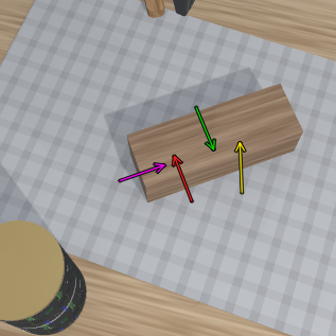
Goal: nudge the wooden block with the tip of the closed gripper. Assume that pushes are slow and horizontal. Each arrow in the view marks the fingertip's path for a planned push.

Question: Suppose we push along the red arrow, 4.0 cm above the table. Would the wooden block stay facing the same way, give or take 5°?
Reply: No
